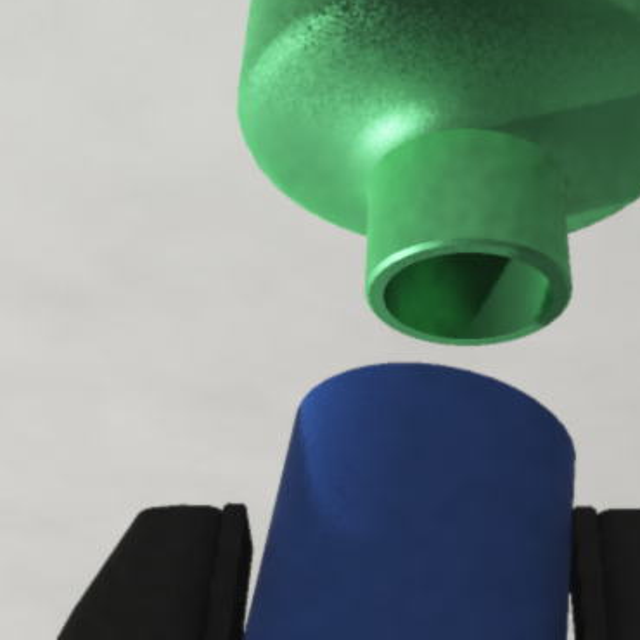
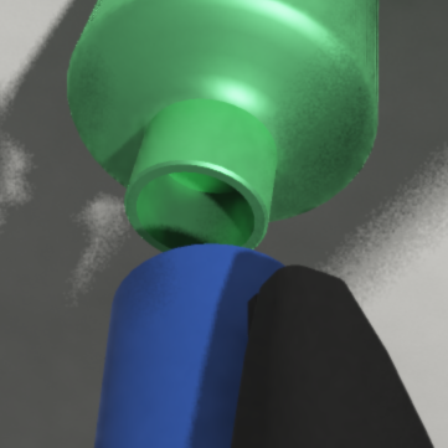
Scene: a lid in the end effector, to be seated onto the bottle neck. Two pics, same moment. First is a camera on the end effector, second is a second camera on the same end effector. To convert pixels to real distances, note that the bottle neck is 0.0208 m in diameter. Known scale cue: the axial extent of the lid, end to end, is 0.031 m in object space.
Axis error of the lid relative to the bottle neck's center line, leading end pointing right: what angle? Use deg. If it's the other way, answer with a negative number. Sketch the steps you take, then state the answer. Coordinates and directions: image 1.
Leading end at (434, 441)
10 mm back along its center line: (418, 552)
If it were straight, that would be at (434, 558)
The difference has a component of 15.2 px left
At about 12.1 px/mm, that's 15.2 / 12.1 = 1.3 mm
Its tail end leans asin(1.3 / 10) = 7° that way, so its leading end points right
So: 7
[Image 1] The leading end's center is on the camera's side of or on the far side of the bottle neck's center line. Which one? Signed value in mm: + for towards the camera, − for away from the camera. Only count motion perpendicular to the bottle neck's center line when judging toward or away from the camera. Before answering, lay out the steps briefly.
Image 1: leading end at (434, 441), bottle neck at (468, 298)
Image 2: leading end at (211, 314), bottle neck at (195, 215)
Let g be the gap along the axis, d the offset away from image 1's camera, and s the offset to the right in image 1
s ≈ -3.3 mm
In image 1 it looks 12.4 mm out along the axis: 0.87 g + 0.5 d + 0.01 s = 12.4
In image 2 it looks 4.8 mm across the axis (right is positive): -0.96 d - 0.29 s = 4.8
Solving: g = 16.6 mm, d = -4.0 mm
So: 4.0
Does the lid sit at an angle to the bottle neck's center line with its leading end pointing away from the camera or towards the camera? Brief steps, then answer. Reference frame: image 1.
If it were straight, the lid would be seen about 66° from end-on
It's seen about 60° from end-on
Its tail end leans 66 - 60 = 6° towards the camera, so its leading end points away from the camera
So: away
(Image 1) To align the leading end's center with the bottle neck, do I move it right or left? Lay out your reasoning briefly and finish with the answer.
Leading end at (434, 441), bottle neck at (468, 298)
Gap along the axis ≈ 16.5 mm
Pushed straight on, it lands at (434, 277)
Its miss has a component of 33.9 px left
Scale that way ≈ 10.13 px/mm
Offset = 33.9 / 10.13 = 3.3 mm
So: right
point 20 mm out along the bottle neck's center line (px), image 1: (472, 498)
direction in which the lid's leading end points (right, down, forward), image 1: [0.14, -0.65, 0.75]
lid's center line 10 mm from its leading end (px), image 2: (211, 384)
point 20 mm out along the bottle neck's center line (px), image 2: (166, 338)
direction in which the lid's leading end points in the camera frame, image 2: [-0.01, -0.51, 0.86]
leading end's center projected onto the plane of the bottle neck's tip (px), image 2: (230, 214)
